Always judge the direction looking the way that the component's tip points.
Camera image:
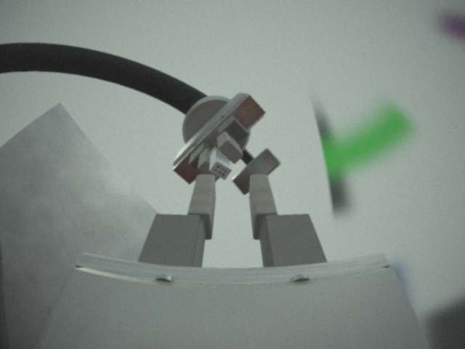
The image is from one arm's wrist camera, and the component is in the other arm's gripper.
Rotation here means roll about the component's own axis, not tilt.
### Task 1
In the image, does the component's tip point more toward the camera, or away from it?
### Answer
toward
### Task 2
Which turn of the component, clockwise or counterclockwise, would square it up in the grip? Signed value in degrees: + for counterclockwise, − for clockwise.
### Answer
12
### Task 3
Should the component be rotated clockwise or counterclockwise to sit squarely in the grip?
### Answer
counterclockwise
